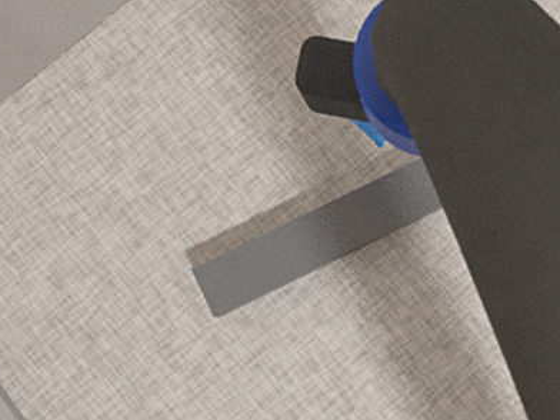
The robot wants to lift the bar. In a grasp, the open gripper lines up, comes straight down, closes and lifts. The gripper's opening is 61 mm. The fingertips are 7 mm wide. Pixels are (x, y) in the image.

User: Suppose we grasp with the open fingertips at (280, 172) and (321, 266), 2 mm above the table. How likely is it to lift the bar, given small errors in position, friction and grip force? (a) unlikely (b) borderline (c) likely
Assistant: b
